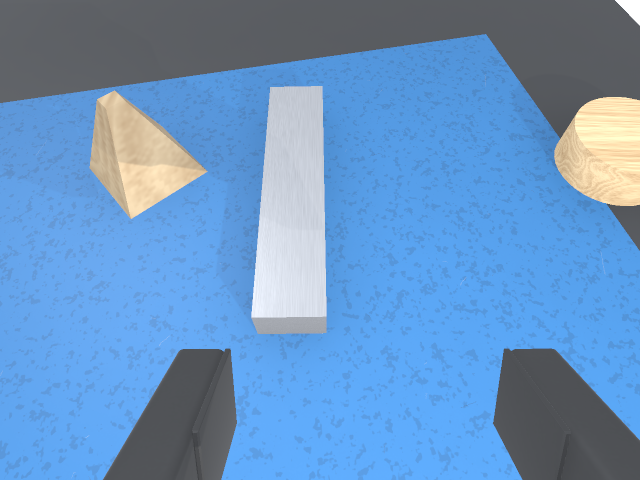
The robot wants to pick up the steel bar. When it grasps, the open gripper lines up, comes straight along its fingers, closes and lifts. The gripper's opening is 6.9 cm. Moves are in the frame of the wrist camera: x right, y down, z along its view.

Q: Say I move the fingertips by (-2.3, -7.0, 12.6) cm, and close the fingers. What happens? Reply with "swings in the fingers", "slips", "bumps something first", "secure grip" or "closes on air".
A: secure grip
